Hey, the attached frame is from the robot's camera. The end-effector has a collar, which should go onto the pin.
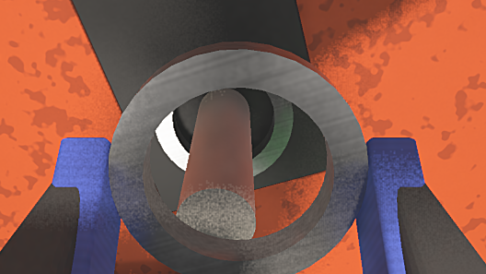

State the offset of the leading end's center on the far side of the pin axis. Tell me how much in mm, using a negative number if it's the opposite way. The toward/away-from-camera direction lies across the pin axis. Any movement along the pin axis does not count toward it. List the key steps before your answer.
Leading end at x=238, y=165, pin at x=215, y=223
Gap along the axis ≈ 3.4 mm
Pushed straight on, it lands at x=238, y=154
Its miss has a component of 70.0 px towards the camera
Scale that way ≈ 5.75 px/mm
Offset = 70.0 / 5.75 = 12.2 mm
So: -12.2
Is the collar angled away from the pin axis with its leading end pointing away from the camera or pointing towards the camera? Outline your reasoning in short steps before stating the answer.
Leading end at x=238, y=165
10 mm back along its center line: x=238, y=198
If it were straight, that would be at x=238, y=201
The difference has a component of 3.2 px towards the camera
At about 7.16 px/mm, that's 3.2 / 7.16 = 0.4 mm
Its tail end leans asin(0.4 / 10) = 2° that way, so its leading end points away from the camera
So: away
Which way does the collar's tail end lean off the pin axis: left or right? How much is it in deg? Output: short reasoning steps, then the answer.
Leading end at x=238, y=165
10 mm back along its center line: x=238, y=198
If it were straight, that would be at x=238, y=201
The difference has a component of 0.2 px left
At about 8.28 px/mm, that's 0.2 / 8.28 = 0.0 mm
Its tail end leans asin(0.0 / 10) = 0° that way
So: 0°
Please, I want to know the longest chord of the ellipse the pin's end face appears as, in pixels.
80 px
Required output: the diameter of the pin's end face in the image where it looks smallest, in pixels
67 px
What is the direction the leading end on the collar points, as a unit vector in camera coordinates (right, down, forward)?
[0.00, -0.46, 0.89]
